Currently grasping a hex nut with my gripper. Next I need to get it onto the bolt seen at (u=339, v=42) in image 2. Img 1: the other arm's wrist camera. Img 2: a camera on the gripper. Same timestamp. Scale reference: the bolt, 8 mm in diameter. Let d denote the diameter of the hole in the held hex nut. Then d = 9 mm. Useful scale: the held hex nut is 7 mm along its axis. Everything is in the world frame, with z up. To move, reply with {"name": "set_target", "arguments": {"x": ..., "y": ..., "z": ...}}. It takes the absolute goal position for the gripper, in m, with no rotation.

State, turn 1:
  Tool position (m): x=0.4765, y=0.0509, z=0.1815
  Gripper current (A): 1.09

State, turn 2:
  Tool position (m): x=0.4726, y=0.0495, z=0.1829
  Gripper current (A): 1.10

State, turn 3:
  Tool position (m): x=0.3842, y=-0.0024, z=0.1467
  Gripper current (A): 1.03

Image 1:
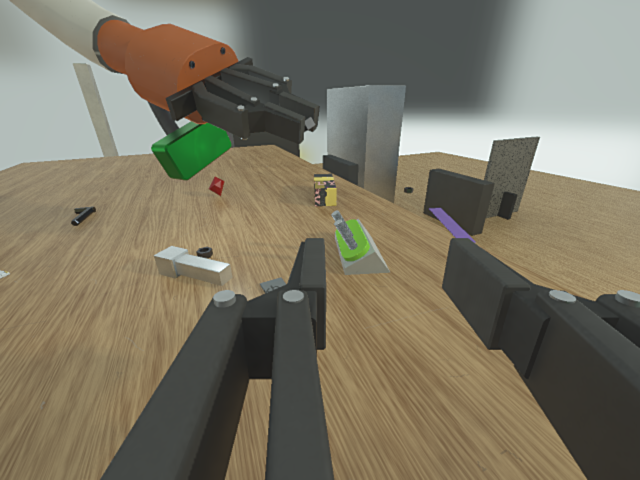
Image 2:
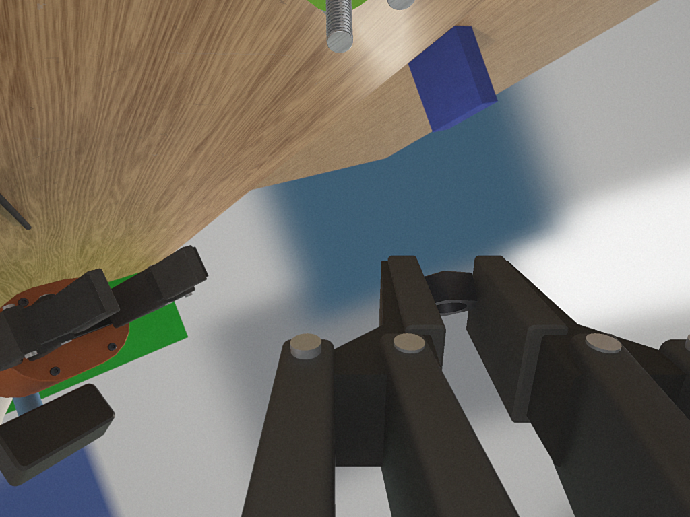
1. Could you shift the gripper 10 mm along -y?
{"name": "set_target", "arguments": {"x": 0.3842, "y": -0.0124, "z": 0.1467}}
